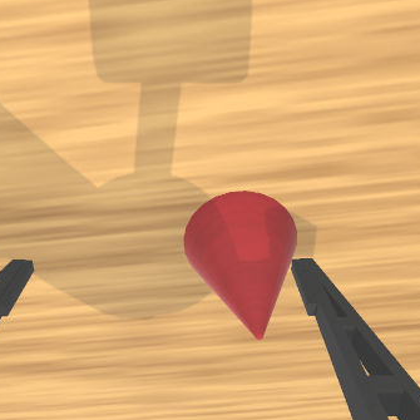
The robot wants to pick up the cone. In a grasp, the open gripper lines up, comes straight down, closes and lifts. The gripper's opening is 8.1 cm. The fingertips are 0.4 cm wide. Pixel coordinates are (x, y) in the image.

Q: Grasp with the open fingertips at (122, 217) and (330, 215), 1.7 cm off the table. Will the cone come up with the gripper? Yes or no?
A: No
